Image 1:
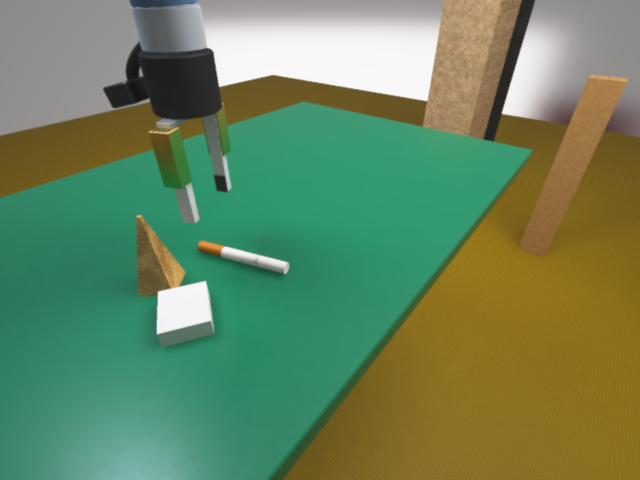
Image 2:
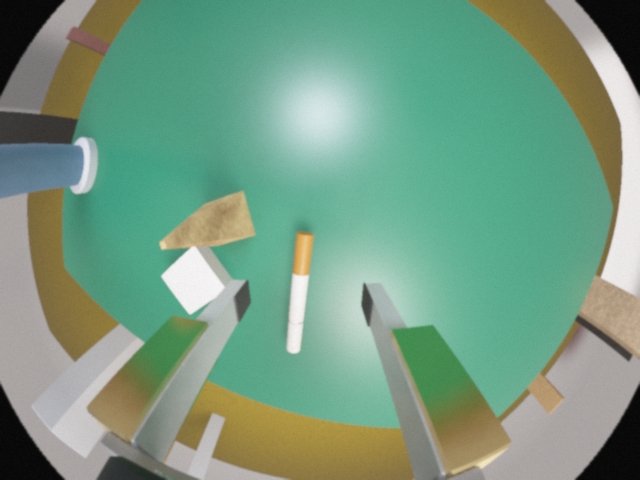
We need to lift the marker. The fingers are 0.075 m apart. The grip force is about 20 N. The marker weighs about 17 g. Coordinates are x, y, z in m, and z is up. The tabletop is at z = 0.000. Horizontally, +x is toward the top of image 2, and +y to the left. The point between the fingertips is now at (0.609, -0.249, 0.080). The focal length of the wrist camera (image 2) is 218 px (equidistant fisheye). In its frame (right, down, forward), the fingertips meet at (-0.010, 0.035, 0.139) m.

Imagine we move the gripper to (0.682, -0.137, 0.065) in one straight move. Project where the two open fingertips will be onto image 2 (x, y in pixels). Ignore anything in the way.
(135, 194) and (202, 186)

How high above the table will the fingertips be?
0.065 m

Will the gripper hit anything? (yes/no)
yes
